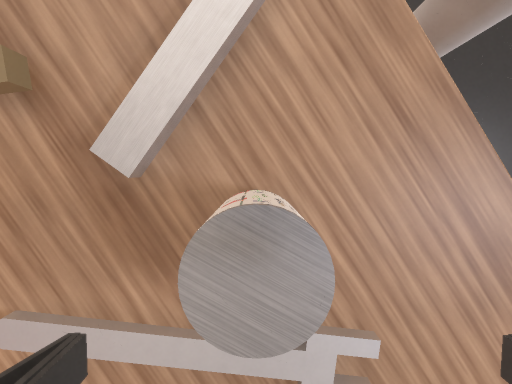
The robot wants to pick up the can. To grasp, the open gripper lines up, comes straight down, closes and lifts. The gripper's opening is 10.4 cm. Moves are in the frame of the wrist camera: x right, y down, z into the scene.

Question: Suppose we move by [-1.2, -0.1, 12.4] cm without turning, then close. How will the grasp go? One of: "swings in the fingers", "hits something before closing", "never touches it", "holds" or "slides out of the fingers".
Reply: holds

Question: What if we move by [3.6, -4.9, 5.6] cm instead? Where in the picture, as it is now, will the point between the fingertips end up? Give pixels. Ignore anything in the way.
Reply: [363, 173]

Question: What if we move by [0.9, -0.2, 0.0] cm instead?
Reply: [330, 347]

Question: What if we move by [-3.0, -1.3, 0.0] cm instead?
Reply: [176, 303]
